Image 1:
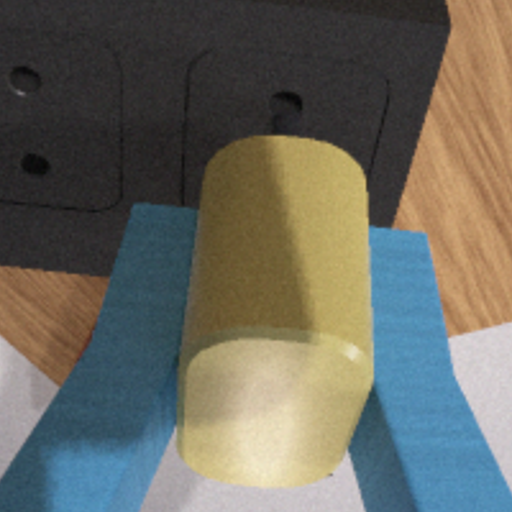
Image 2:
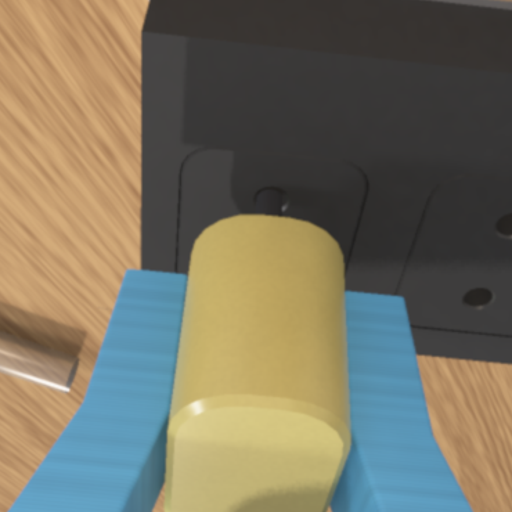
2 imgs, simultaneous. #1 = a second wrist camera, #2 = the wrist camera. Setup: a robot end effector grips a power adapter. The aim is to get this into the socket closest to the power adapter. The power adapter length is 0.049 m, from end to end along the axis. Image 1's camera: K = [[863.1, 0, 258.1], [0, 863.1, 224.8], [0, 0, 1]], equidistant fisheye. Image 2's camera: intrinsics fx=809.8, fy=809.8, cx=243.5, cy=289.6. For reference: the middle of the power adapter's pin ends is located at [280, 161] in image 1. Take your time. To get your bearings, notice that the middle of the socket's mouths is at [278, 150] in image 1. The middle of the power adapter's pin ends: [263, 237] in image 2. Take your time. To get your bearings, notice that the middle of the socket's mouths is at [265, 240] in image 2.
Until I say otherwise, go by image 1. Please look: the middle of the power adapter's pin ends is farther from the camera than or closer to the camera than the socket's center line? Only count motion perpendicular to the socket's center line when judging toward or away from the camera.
farther
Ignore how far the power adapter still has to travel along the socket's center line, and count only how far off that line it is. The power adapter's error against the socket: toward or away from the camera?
Away
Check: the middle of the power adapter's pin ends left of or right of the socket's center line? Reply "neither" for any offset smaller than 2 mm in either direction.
neither
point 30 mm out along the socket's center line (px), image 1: [271, 294]
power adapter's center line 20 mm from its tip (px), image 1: [275, 253]
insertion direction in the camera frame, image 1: [0.05, -0.74, 0.67]
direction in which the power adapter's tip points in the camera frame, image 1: [0.05, -0.74, 0.67]
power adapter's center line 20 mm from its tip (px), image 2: [258, 324]
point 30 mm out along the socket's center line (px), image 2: [258, 374]
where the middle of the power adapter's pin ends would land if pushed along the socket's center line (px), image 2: [263, 233]
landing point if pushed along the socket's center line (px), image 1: [280, 157]
